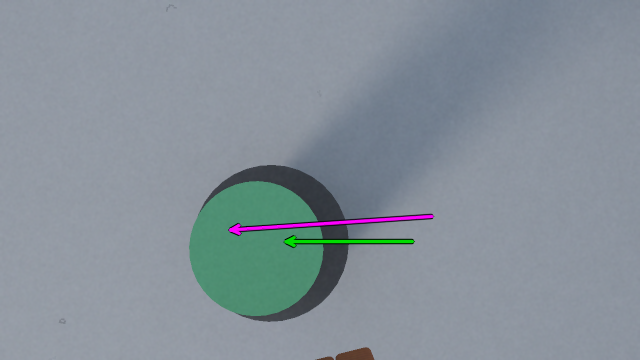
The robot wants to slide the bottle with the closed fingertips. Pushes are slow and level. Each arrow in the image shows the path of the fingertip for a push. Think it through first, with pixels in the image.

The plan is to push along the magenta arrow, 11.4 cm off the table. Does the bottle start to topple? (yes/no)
Center of mass: (278, 239)
Path: (431, 216) to (231, 229)
The push is 11.4 cm up, and the edge of the base is 2.1 cm past the center of mass.
Tipping takes table friction over about 0.2, and most tables have more.
Answer: yes
